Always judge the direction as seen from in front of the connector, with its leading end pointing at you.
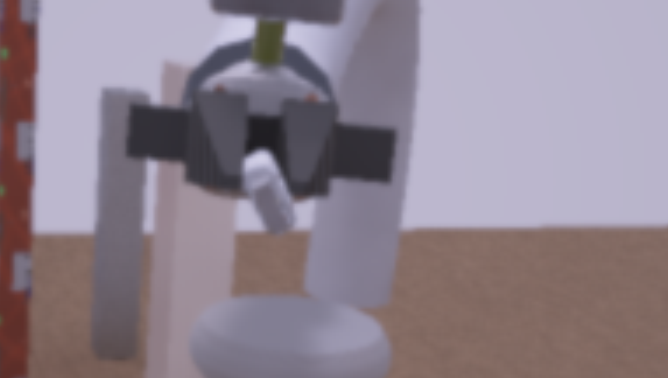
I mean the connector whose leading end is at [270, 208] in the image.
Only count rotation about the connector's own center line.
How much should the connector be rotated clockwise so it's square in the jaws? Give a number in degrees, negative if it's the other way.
32
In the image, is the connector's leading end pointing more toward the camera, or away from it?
toward
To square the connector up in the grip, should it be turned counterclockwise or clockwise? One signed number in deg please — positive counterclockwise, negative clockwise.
-32
